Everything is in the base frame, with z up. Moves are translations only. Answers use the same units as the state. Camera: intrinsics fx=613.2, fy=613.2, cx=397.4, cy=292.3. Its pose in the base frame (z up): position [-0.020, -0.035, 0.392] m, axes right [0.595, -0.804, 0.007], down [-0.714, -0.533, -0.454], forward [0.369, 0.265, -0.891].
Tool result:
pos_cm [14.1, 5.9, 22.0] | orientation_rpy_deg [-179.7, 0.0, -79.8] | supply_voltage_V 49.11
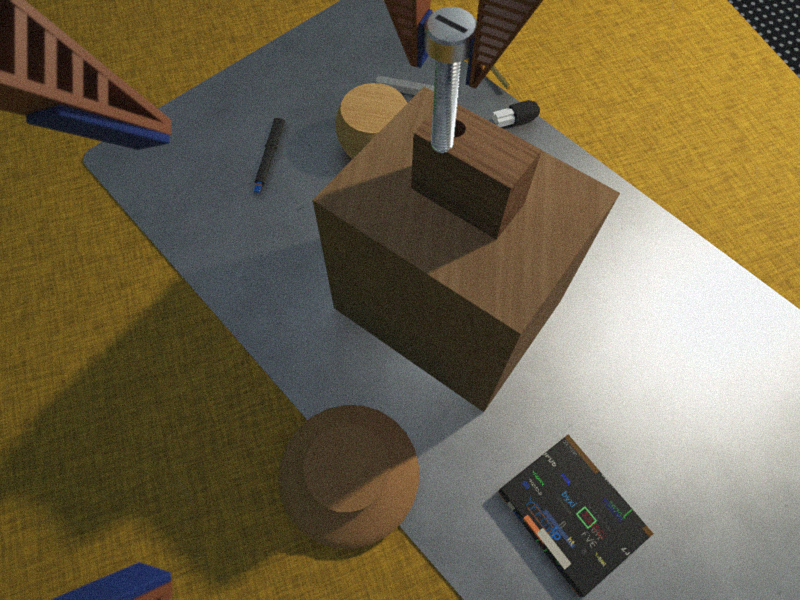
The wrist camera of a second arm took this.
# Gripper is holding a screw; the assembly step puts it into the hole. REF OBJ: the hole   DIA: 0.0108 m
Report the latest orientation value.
[-179.7, 0.0, -79.8]
